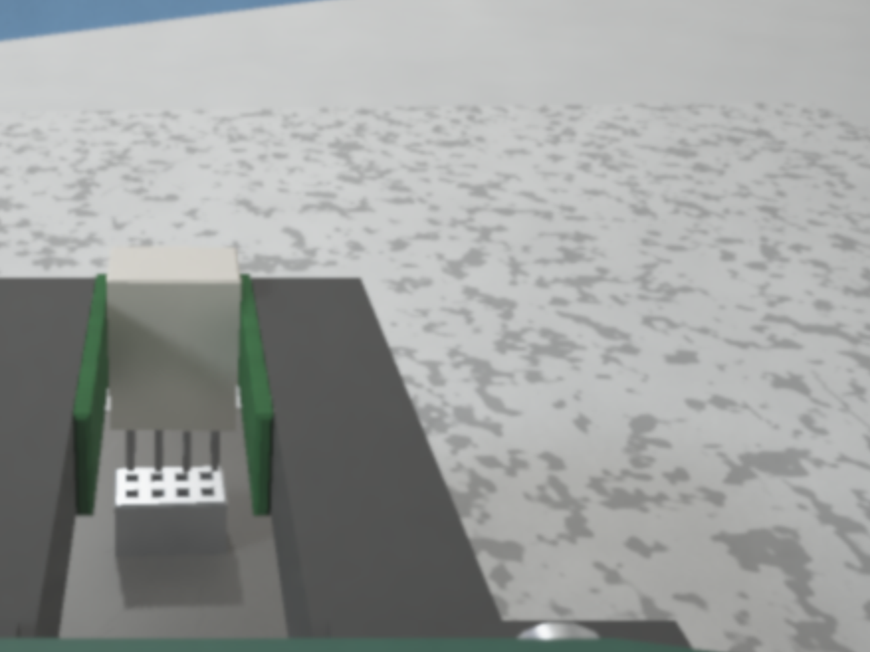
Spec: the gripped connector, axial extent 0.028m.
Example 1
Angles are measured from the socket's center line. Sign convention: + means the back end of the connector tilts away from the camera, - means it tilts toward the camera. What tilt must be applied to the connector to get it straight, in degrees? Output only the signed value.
+5
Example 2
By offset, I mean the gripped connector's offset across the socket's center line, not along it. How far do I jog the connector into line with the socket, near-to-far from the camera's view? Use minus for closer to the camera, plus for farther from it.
+10.7 mm
